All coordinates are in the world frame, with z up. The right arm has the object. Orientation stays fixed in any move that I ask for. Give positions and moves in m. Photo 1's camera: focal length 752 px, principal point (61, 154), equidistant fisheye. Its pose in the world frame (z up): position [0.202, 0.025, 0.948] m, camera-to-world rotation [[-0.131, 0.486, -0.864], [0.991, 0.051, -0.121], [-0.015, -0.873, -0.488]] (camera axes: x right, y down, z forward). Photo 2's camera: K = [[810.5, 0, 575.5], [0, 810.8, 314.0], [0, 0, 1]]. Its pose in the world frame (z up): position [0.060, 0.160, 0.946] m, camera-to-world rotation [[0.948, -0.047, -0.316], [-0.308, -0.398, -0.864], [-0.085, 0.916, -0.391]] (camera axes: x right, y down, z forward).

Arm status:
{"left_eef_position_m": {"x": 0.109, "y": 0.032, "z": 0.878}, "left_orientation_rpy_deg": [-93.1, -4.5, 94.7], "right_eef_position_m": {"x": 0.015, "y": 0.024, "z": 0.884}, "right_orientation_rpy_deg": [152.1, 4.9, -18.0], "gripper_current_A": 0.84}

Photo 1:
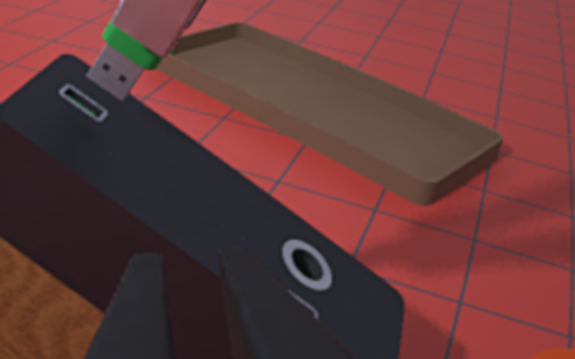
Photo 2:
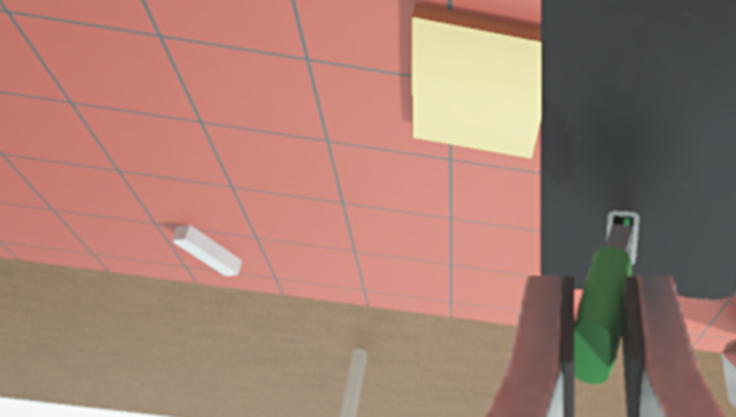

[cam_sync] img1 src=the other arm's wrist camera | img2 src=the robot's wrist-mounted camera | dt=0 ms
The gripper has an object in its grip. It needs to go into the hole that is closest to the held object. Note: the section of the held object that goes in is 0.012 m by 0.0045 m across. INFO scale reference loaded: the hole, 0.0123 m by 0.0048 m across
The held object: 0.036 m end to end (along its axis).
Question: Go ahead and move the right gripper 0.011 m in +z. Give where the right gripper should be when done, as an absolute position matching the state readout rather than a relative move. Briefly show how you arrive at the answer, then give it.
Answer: Now at {"x": 0.015, "y": 0.024, "z": 0.884}
Move by {"x": 0.000, "y": 0.000, "z": 0.011}
x: 0.015 + 0.000 = 0.015
y: 0.024 + 0.000 = 0.024
z: 0.884 + 0.011 = 0.895
Answer: {"x": 0.015, "y": 0.024, "z": 0.895}
